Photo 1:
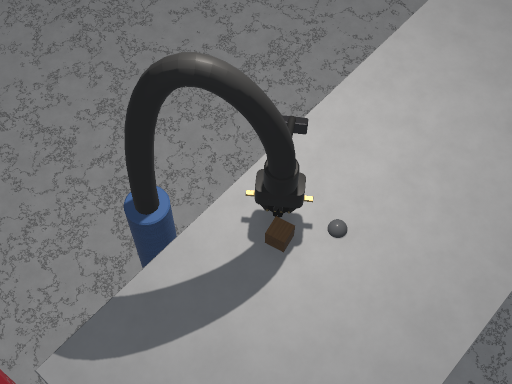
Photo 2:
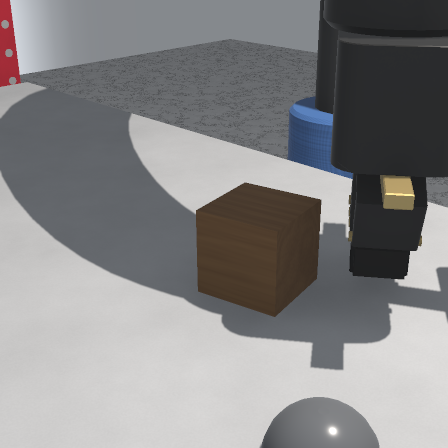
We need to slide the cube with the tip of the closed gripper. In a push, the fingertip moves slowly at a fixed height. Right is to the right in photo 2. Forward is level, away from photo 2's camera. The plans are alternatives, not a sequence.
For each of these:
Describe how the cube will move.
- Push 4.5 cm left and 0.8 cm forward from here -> It slides, and turns counterclockwise by about 25° (seen from above).
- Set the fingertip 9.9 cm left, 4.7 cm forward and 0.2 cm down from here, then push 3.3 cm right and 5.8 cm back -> It slides, and turns counterclockwise by about 25° (seen from above).
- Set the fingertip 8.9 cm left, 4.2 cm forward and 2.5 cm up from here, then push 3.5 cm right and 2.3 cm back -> It slides, and turns clockwise by about 30° (seen from above).
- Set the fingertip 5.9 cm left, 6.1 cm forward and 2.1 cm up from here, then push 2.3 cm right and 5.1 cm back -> It slides, and turns clockwise by about 20° (seen from above).
